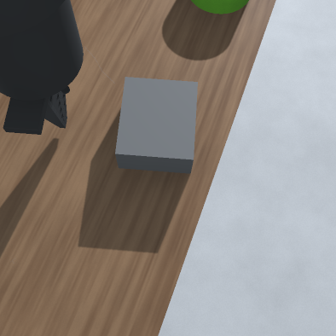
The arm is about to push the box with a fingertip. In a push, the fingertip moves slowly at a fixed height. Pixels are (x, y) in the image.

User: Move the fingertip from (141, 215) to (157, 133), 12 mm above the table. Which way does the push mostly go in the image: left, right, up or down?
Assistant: up

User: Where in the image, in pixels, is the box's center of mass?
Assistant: (157, 125)

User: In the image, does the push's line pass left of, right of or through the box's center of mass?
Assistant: Through it

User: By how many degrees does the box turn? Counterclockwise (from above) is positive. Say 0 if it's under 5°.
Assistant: 0
